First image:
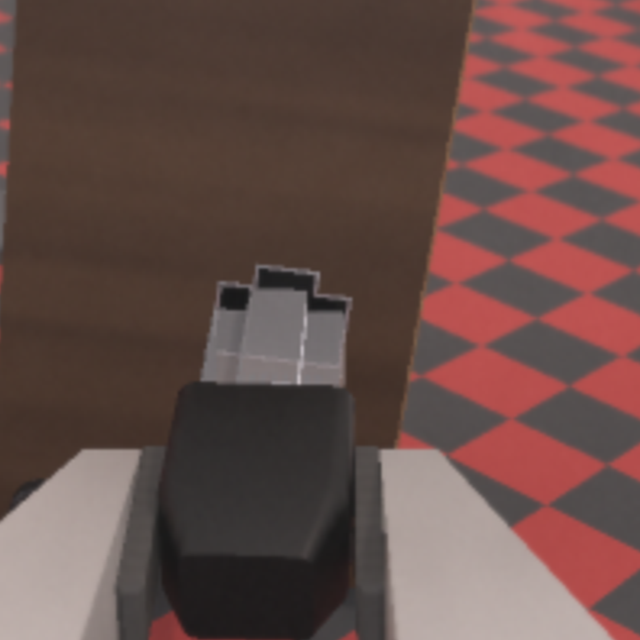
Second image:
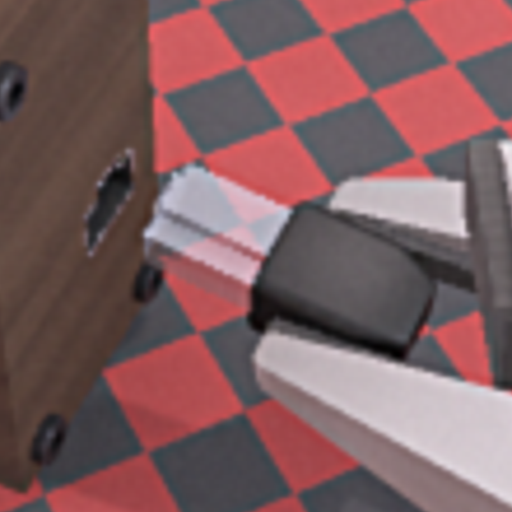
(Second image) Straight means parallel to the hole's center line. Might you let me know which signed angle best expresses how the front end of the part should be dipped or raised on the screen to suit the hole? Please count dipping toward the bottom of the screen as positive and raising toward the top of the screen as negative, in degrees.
+5°
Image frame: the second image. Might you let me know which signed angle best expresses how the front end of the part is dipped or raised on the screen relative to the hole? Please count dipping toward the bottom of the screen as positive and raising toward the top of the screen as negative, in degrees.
-5°
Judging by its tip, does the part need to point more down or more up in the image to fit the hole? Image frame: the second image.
down
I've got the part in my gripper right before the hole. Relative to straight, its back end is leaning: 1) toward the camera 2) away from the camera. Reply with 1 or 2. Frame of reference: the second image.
2
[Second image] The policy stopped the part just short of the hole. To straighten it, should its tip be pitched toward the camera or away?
Its tip should be pitched away from the camera.
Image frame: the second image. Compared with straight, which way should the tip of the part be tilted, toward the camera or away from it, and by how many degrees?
Away from the camera, 5°
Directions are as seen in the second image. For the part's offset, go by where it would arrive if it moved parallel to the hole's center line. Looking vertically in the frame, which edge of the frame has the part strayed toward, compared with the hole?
The top edge
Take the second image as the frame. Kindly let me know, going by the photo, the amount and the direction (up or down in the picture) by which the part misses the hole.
Up, 1.3 mm
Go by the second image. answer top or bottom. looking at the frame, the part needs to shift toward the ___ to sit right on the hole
bottom
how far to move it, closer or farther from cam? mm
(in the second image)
farther, 2.0 mm
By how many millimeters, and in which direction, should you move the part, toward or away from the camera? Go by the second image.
2.0 mm away from the camera
